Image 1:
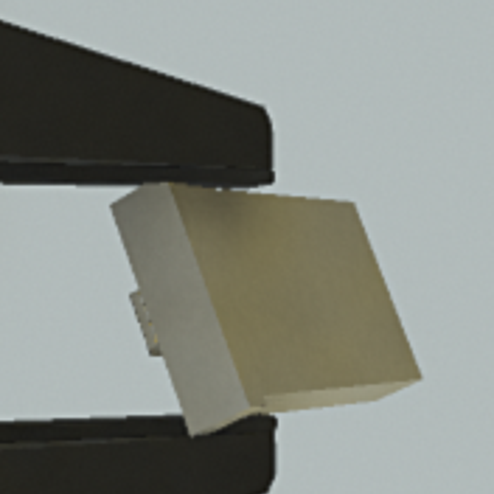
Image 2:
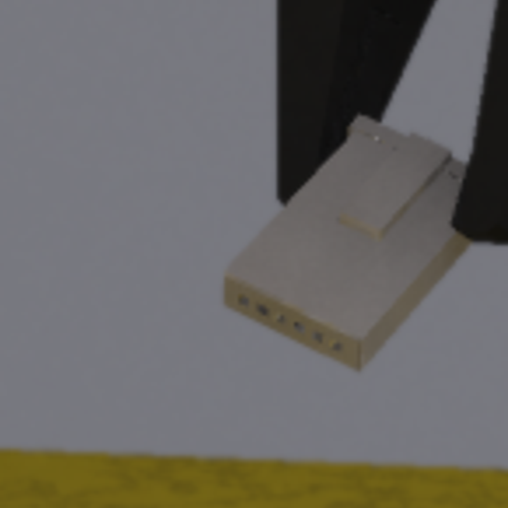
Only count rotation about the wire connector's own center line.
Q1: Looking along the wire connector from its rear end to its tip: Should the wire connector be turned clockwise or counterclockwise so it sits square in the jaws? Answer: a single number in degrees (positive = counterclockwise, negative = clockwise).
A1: -23
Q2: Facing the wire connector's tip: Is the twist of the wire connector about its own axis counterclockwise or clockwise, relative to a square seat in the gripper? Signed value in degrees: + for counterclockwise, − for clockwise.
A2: -23
